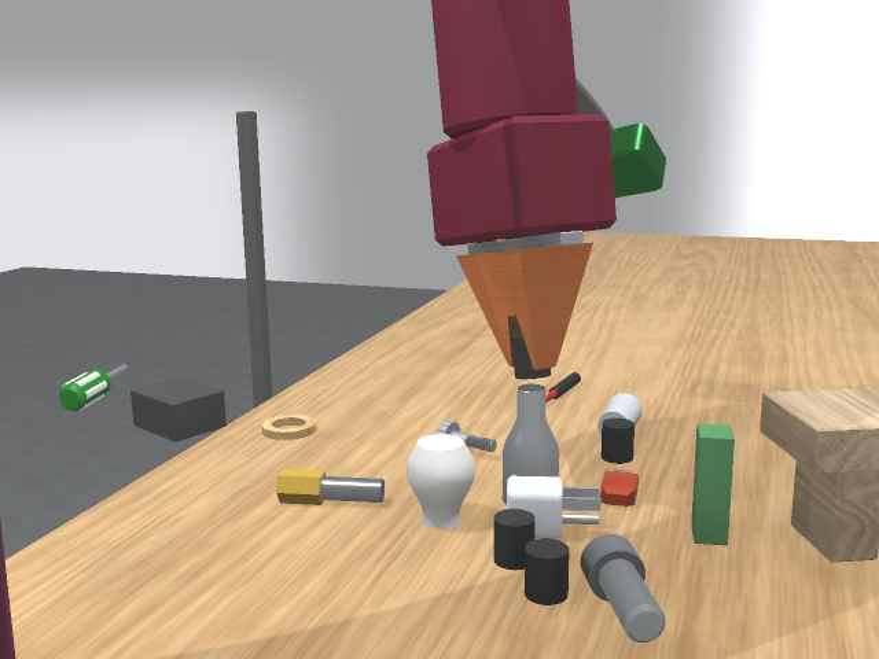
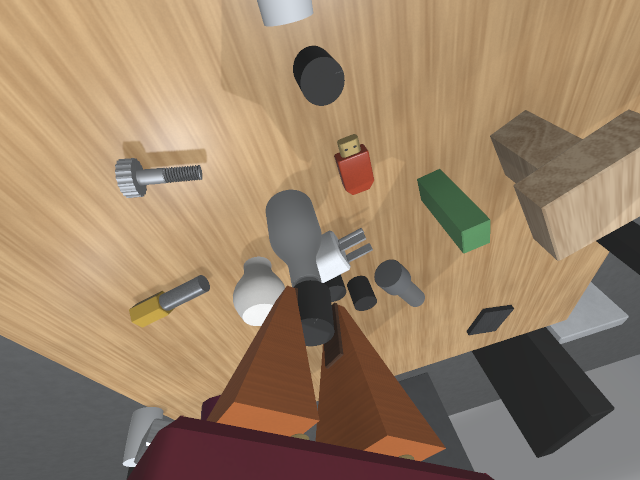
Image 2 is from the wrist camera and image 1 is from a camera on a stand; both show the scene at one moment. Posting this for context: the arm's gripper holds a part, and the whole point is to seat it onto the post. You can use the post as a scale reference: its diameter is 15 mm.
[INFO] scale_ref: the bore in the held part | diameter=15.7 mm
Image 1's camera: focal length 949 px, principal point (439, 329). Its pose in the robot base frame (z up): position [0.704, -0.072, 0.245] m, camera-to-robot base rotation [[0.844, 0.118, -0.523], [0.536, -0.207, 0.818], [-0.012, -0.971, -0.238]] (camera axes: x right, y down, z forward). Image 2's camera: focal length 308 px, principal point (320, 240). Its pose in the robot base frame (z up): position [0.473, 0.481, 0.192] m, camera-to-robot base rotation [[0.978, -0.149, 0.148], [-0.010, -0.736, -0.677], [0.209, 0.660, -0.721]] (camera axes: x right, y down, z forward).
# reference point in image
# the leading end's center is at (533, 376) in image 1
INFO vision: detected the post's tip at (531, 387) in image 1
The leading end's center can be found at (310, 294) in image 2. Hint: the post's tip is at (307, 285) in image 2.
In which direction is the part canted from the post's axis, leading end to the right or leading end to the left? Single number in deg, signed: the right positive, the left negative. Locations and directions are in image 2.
8

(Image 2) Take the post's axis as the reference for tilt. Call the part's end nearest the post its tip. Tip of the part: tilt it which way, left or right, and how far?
8° to the left

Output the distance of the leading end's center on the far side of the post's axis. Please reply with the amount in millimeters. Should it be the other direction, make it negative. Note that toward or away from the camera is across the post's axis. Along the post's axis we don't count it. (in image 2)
-0.3

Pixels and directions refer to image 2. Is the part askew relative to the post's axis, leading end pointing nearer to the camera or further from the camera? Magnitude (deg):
7 degrees further

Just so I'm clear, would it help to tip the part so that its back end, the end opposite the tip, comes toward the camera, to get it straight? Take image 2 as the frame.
No
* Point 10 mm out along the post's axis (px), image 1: (531, 369)
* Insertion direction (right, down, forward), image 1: [0.01, 0.97, 0.24]
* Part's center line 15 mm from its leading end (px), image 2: (311, 319)
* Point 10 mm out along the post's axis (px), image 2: (310, 301)
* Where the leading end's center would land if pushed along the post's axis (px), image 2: (308, 284)
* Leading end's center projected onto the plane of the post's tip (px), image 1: (533, 387)

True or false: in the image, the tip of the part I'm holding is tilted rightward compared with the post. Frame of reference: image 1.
True

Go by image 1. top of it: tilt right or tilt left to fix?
right
